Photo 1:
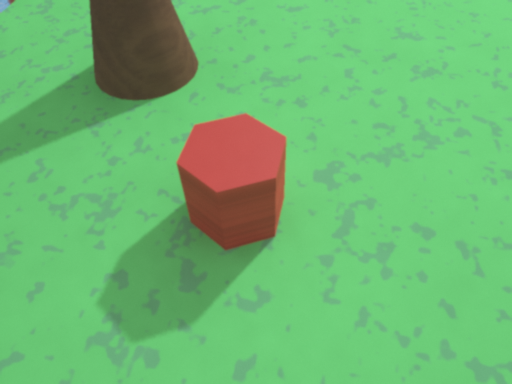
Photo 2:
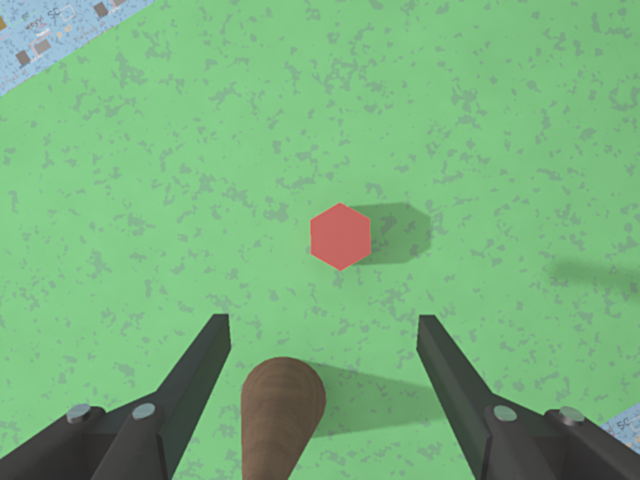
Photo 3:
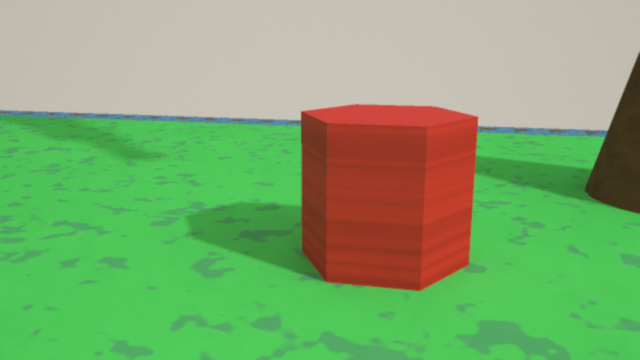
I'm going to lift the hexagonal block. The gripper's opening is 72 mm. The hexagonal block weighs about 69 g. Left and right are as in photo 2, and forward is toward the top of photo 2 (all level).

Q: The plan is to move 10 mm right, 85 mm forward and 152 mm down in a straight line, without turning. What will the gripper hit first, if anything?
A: Nothing
